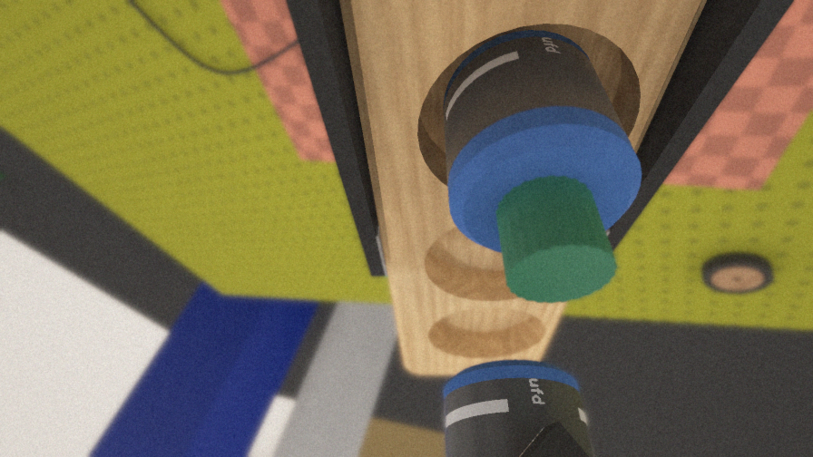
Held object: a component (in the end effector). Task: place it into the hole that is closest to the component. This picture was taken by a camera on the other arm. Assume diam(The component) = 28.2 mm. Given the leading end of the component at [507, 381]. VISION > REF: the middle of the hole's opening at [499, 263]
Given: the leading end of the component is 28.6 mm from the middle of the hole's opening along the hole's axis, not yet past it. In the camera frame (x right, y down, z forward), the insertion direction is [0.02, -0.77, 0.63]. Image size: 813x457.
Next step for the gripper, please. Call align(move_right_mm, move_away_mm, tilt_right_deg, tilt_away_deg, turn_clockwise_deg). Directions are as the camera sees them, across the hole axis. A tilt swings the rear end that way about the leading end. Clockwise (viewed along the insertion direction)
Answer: align(1.7, -3.3, 0, 0, 0)
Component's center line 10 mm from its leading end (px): [514, 430]
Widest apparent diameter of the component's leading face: 113 px
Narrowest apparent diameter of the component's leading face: 39 px
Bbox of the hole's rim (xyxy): [424, 214, 577, 300]
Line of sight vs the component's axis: 71°
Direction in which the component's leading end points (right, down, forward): [0.02, -0.77, 0.63]
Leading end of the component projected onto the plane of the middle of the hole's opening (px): [493, 271]
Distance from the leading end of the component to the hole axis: 3.7 mm
